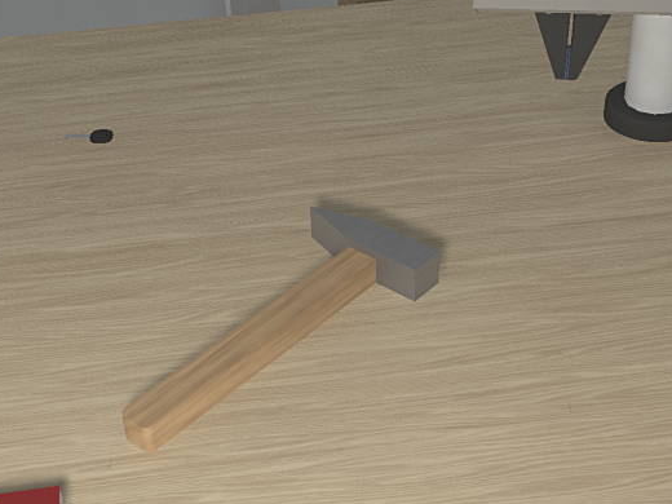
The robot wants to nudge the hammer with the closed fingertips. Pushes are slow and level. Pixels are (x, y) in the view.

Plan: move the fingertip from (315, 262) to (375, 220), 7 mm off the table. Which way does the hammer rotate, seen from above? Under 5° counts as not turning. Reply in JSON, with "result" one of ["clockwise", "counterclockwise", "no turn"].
{"result": "clockwise"}
